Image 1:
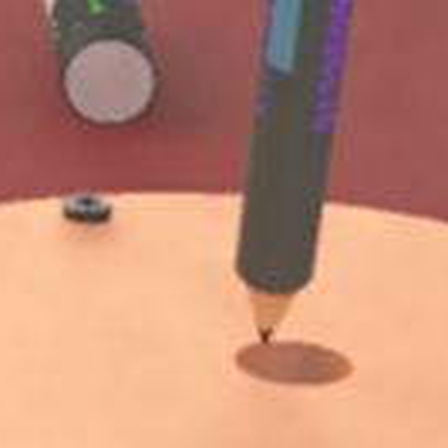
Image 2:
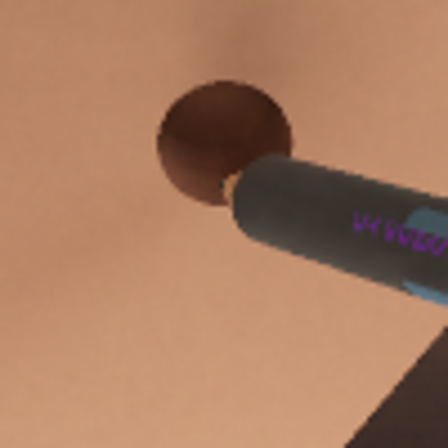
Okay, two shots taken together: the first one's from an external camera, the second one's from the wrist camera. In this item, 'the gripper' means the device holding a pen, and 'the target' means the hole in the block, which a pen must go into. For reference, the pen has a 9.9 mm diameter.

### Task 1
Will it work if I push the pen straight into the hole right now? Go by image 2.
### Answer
No. Tilt the pen's back end 22 degrees to the left and 3 degrees further from the camera, pivoting on its leading end. Shift the pen 0.39 cm nearer to the camera. Then slide it straight in.
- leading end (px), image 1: (264, 341)
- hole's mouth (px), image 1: (293, 362)
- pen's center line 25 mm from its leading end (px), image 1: (284, 194)
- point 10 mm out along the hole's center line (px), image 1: (300, 289)
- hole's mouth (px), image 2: (225, 144)
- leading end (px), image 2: (222, 184)
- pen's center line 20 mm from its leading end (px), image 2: (304, 209)
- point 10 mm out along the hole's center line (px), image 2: (233, 169)
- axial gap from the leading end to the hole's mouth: 0.20 cm
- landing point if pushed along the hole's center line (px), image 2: (221, 179)
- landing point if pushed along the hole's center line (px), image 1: (263, 355)
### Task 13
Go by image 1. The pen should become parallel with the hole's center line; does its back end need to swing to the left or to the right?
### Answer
left
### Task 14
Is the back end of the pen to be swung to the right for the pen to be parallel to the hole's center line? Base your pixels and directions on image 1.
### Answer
no
